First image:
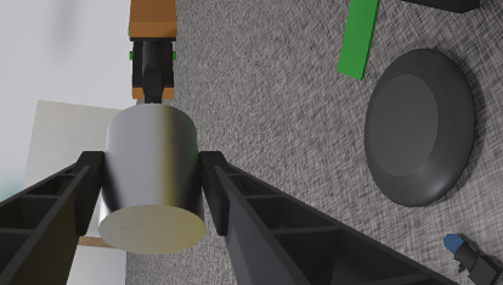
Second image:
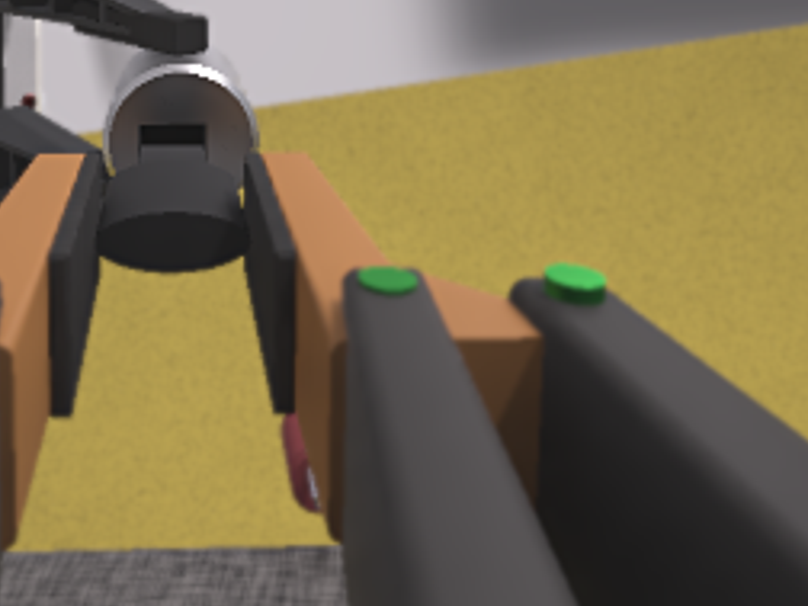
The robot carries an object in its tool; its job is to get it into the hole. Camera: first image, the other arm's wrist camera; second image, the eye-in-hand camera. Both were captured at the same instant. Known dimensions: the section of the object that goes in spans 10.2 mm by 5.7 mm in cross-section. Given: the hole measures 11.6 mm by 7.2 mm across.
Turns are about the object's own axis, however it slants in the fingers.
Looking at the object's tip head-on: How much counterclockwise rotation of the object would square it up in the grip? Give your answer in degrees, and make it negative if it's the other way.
0
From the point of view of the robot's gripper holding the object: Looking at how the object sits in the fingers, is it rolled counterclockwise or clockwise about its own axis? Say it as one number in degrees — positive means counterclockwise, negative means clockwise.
0
